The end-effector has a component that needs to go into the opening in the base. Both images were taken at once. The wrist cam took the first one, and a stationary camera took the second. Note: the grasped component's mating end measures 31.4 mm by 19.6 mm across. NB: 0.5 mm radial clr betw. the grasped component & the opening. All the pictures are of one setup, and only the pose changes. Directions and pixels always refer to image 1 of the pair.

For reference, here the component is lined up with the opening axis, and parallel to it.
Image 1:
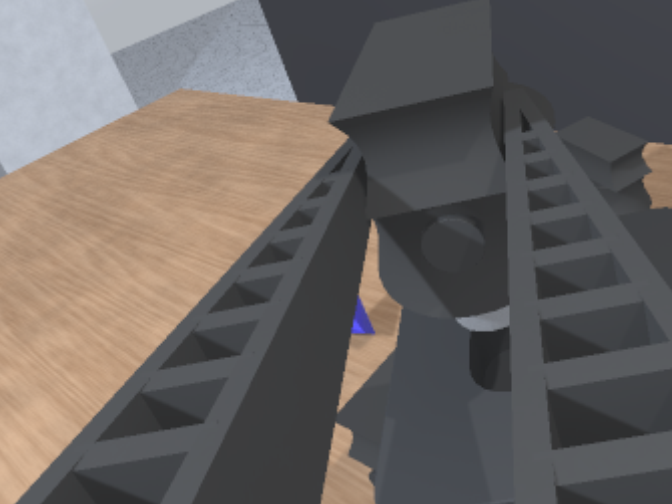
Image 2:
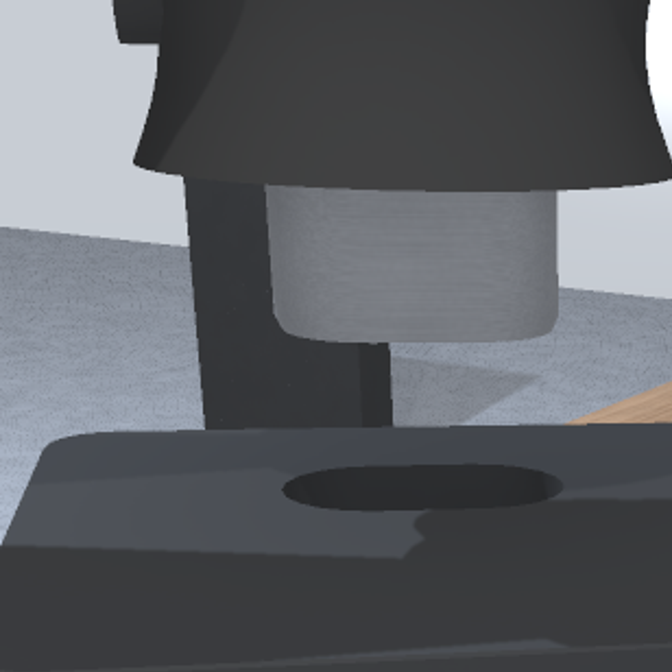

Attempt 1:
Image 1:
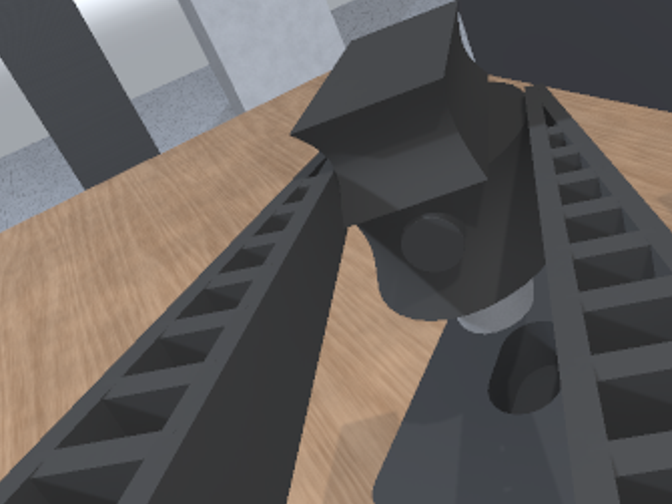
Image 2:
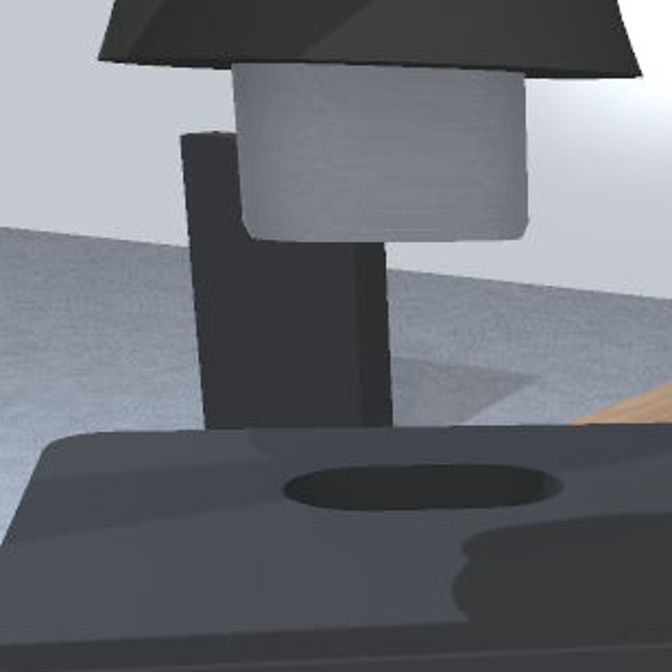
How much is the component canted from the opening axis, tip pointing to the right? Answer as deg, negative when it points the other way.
4
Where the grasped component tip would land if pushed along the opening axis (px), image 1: x=527, y=372

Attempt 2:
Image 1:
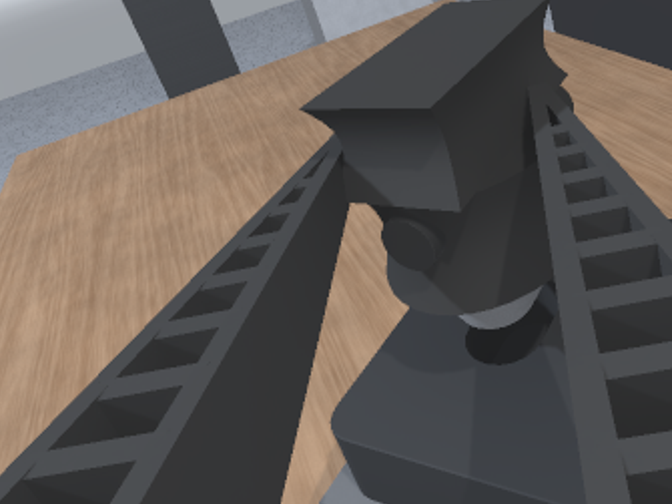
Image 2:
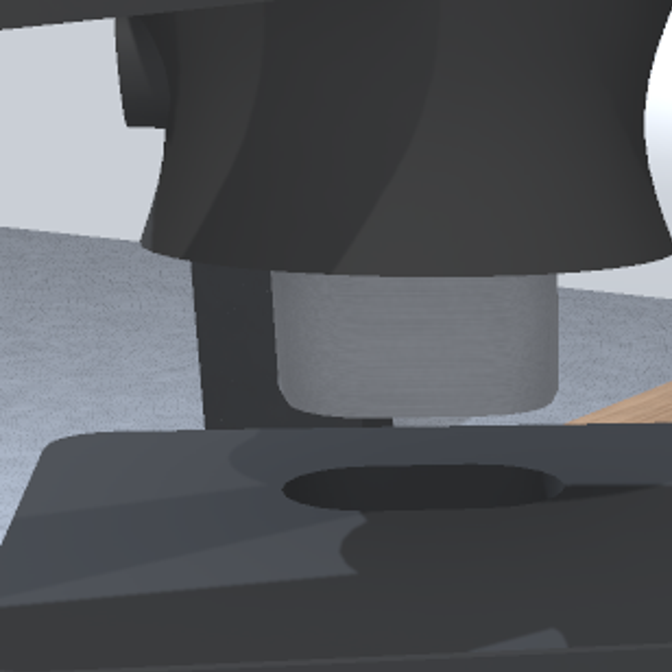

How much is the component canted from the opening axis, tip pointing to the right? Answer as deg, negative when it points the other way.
0
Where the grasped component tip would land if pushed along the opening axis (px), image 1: x=514, y=317
